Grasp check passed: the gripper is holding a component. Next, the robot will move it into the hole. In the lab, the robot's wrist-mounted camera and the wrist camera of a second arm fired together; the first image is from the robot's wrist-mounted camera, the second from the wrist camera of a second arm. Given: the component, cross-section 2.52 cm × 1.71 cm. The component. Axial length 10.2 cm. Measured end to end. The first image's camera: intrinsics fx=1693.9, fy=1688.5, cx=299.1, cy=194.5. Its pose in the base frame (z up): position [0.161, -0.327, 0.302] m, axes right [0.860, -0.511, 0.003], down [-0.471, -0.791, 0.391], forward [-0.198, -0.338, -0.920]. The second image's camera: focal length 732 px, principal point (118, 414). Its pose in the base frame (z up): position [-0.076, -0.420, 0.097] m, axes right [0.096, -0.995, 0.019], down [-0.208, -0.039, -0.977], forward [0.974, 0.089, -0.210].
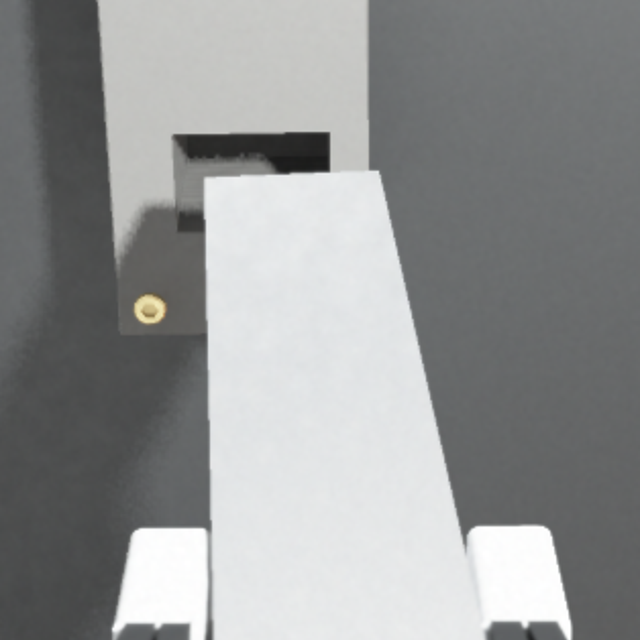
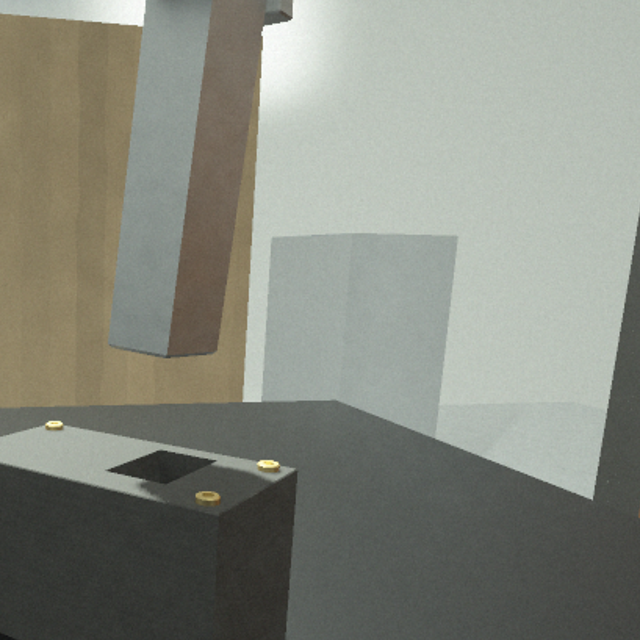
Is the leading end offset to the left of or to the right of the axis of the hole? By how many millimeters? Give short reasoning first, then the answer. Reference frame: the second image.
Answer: Leading end at (163, 351), hole at (162, 465)
Gap along the axis ≈ 27.7 mm
Pushed straight in, it lands at (160, 456)
Its miss has a component of 3.0 px left
Scale that way ≈ 3.92 px/mm
Offset = 3.0 / 3.92 = 0.8 mm
Final answer: 0.8 mm left
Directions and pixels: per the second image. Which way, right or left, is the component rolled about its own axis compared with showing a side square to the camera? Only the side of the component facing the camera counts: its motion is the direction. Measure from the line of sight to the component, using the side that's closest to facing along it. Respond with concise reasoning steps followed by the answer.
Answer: Across its leading end, its midline runs from (138, 346) to (189, 356)
Square to the camera, that would run from (133, 347) to (193, 354)
So it's rolled about 31° left
Final answer: left
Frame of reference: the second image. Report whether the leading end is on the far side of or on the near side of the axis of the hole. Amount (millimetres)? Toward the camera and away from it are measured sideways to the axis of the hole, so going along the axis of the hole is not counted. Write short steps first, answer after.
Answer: The second image: leading end at (163, 351), hole at (162, 465)
The first image: leading end at (292, 223), hole at (252, 182)
Let g be the gap along the axis, d the offset away from the second image's camera, and s the offset to the right in the second image
s ≈ -0.8 mm
In the second image it looks 28.9 mm out along the axis: 0.96 g + 0.28 d = 28.9
In the first image it looks 6.3 mm across the axis (right is positive): 0.81 d + 0.59 s = 6.3
Solving: g = 27.7 mm, d = 8.4 mm
Final answer: 8.4 mm to the far side
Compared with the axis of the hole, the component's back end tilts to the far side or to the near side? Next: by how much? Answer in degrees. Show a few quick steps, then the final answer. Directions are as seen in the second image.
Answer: If it were straight, the component would be seen about 83° from end-on
It's seen about 83° from end-on
Its back end leans 83 - 83 = 0°
Final answer: 0°
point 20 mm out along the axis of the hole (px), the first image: (249, 233)
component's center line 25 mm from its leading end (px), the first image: (302, 310)
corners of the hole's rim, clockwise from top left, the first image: (171, 134), (330, 131), (331, 230), (176, 232)
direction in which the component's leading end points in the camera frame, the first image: [-0.06, -0.46, 0.89]
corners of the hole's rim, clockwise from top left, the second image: (104, 470), (160, 449), (218, 460), (165, 484)
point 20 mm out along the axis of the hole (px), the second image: (165, 386)
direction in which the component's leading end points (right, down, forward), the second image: [-0.11, 0.97, 0.21]
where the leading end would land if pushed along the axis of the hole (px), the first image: (292, 154)
